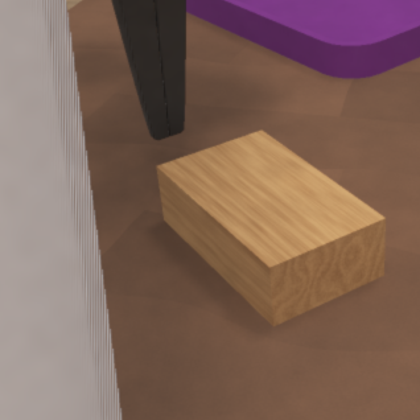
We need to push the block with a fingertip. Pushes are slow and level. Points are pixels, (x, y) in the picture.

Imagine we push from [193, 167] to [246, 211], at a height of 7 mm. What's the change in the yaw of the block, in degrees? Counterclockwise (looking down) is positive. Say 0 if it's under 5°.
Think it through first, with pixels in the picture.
In the picture, it goes mostly right.
The center of mass is at [267, 219]. Projected to the push's height, it's at [267, 231].
The push's line passes through the center of mass.
Pushing right, through the center of mass, slides it with almost no turn.
Answer: 0
